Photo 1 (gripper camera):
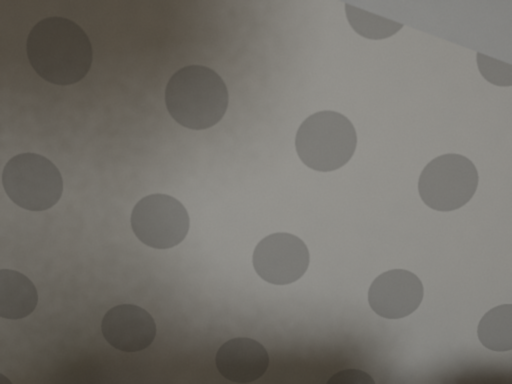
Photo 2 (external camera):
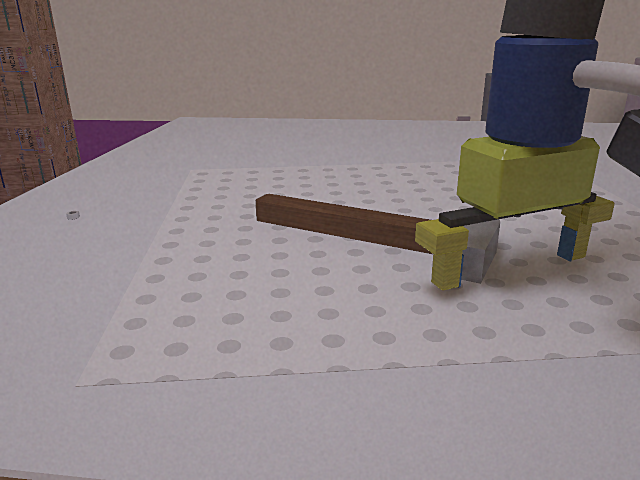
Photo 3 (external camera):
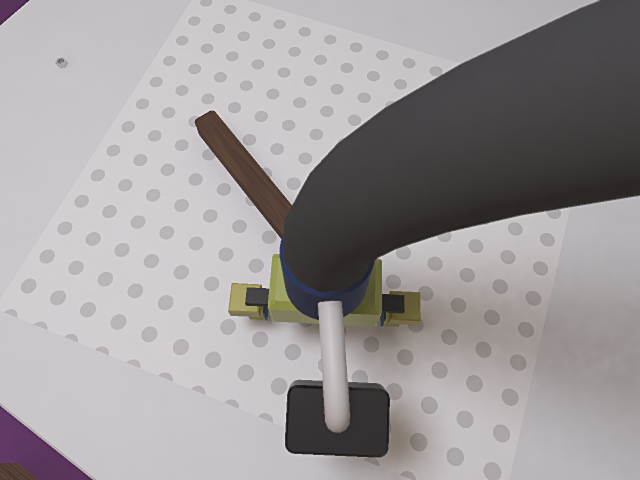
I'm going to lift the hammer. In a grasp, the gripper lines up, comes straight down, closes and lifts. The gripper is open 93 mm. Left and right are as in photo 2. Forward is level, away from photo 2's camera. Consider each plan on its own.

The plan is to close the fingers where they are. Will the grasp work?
No.

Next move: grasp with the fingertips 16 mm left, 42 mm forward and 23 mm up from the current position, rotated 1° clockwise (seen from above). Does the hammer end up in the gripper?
No.

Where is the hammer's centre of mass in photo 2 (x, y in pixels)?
[461, 240]

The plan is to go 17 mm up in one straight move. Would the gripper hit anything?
No.
